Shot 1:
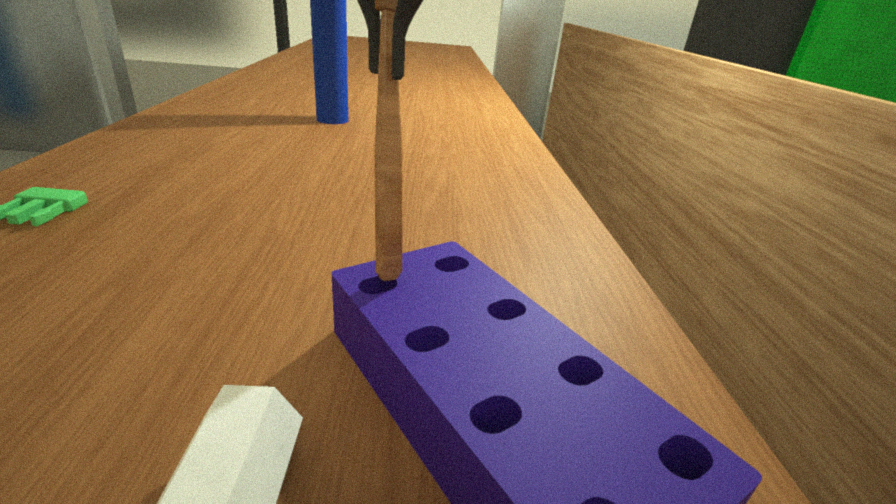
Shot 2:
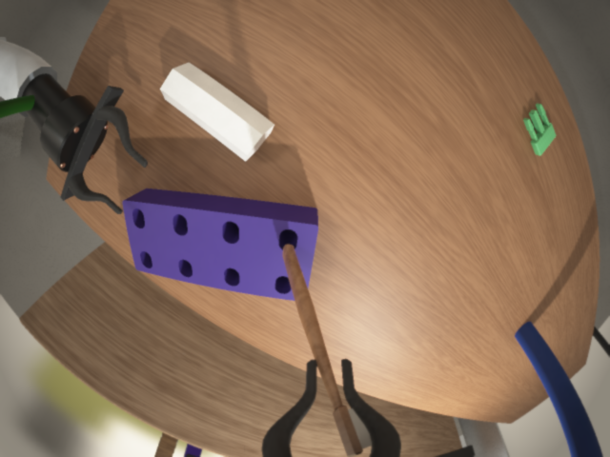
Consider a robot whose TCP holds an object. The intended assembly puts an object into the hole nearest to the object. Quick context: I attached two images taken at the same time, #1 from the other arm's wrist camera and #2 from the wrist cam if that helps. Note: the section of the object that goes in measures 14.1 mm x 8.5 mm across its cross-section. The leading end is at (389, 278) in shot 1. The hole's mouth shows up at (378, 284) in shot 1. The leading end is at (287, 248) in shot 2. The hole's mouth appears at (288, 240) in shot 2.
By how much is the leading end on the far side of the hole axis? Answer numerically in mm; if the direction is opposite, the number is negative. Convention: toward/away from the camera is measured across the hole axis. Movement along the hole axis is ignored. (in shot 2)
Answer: 6.2

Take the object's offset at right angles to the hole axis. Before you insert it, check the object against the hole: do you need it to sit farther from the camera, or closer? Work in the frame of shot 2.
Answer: Closer

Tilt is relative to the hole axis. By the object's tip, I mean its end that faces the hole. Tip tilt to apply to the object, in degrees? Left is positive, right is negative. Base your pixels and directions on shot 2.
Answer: -18°

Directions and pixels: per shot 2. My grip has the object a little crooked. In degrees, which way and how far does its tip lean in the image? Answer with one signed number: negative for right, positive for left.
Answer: 18°

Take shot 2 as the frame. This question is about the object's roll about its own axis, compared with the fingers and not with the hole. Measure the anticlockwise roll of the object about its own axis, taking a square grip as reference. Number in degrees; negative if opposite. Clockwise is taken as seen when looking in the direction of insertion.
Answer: -11

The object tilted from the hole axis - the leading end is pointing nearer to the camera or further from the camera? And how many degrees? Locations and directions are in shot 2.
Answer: nearer, 6 deg

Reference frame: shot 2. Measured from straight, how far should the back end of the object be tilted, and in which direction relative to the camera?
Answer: 6°, toward the camera
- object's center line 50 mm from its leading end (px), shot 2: (301, 296)
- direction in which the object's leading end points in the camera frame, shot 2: [-0.24, -0.55, 0.80]
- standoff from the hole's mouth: 1.5 mm
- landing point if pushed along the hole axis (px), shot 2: (287, 247)
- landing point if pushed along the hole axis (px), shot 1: (389, 281)

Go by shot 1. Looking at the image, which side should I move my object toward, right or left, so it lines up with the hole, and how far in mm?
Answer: Left, 5.5 mm

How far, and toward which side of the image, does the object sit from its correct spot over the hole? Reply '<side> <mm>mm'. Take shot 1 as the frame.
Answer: right 5.5mm

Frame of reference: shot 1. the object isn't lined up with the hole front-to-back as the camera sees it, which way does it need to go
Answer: forward, toward the camera

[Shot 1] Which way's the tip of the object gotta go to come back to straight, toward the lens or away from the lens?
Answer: Away

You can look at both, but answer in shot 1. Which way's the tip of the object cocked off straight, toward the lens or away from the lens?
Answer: Toward
